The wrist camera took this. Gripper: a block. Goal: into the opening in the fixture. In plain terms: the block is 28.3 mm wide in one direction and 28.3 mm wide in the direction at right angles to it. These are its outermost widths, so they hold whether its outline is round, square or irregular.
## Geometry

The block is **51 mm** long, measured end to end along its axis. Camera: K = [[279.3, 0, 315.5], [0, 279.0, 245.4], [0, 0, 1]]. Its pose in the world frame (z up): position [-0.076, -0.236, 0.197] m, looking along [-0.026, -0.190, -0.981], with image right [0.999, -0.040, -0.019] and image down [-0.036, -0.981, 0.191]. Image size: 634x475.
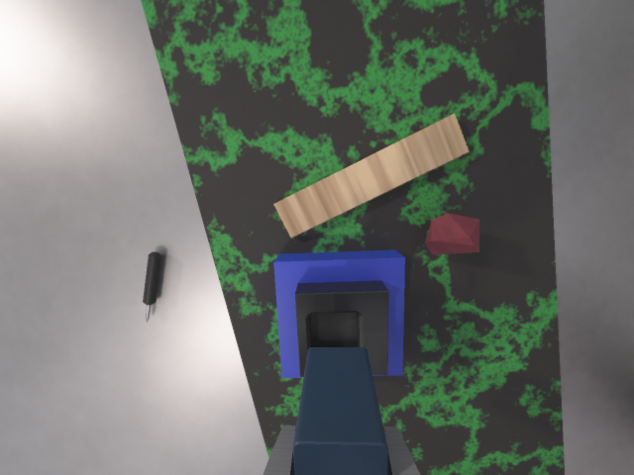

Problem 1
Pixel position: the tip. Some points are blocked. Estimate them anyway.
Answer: (337, 373)

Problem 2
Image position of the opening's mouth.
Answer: (334, 337)

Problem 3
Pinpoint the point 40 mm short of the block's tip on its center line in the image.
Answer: (340, 449)

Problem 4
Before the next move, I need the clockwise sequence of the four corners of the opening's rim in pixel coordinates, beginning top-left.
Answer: (308, 315), (359, 313), (360, 359), (311, 360)

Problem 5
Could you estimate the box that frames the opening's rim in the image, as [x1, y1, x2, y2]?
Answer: [308, 313, 360, 360]

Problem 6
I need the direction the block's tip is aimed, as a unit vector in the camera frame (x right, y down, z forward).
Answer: [0.06, -0.21, 0.98]

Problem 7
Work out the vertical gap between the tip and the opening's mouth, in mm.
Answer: 32.9 mm

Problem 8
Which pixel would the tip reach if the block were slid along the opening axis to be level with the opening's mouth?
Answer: (334, 338)

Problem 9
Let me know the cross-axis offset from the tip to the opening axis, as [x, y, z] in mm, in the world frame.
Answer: [0.1, 0.2, 0.0]

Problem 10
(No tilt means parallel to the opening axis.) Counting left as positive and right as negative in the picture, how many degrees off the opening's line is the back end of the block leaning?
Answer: 2°

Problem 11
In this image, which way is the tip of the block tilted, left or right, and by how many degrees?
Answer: Right, 2 degrees

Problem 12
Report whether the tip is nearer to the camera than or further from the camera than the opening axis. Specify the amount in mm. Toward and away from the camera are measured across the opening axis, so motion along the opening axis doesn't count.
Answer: further, 0.2 mm

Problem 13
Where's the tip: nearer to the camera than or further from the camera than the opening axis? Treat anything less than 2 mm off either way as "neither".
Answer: neither

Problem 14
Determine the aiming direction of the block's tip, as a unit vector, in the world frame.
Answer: [0.04, 0.01, -1.00]

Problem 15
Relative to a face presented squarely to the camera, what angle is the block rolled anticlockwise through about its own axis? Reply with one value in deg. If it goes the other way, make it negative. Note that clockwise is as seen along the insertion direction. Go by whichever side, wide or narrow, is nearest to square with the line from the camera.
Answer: 0
